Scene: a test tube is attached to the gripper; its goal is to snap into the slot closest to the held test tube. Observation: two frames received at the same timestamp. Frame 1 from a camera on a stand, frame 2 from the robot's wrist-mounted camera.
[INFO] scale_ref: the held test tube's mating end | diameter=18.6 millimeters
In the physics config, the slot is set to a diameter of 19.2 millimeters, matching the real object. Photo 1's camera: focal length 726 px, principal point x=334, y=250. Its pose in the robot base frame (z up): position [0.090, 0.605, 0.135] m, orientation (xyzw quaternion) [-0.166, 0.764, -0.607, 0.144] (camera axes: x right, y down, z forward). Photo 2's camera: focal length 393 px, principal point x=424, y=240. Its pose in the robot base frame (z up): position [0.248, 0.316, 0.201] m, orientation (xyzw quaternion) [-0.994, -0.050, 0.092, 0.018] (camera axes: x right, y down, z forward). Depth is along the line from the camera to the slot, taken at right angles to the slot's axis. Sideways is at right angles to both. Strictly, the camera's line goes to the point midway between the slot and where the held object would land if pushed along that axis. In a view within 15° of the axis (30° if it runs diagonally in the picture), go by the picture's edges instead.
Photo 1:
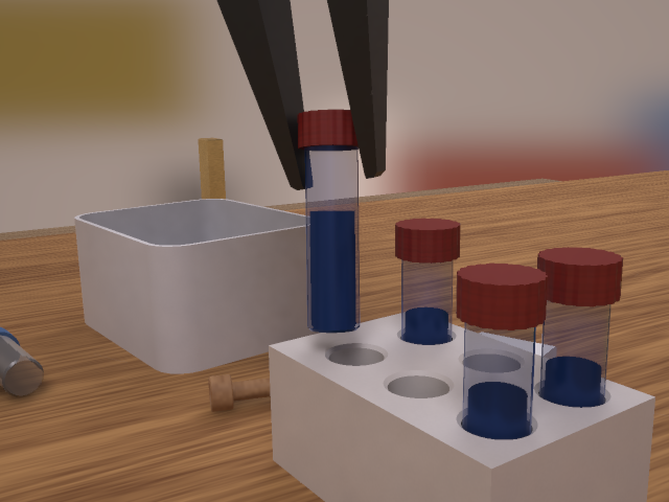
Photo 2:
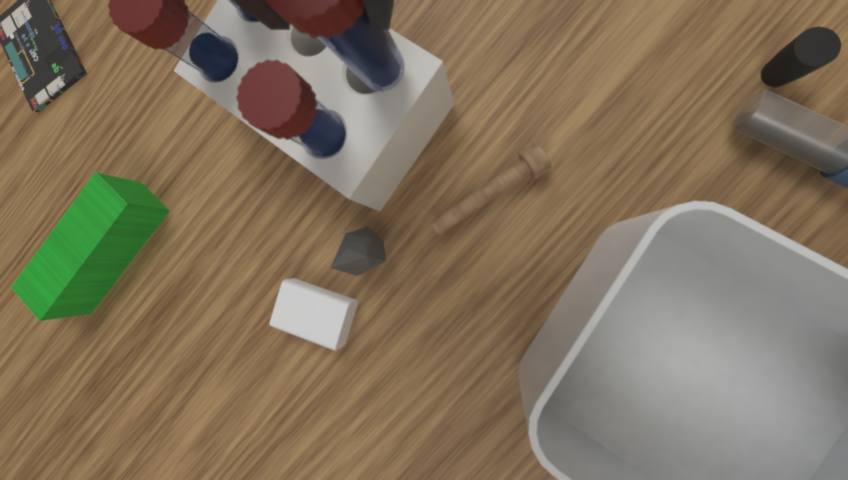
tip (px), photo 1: x=333, y=329
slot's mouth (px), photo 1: x=356, y=354
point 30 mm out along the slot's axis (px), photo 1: x=355, y=269
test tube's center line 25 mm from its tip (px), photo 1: x=332, y=258
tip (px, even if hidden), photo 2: x=382, y=67
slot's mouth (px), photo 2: x=366, y=70
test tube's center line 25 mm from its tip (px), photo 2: x=365, y=45
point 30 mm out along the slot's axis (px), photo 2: x=338, y=30
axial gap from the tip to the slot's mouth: 7.1 mm
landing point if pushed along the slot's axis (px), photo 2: x=387, y=76
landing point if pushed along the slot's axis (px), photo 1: x=334, y=348
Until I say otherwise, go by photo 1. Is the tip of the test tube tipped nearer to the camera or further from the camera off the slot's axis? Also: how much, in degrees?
10 degrees nearer
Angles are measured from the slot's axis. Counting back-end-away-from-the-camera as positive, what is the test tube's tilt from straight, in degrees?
10 degrees
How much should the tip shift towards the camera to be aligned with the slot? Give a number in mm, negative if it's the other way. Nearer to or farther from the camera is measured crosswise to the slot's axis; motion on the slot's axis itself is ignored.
5.9
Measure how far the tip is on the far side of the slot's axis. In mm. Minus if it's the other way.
5.9
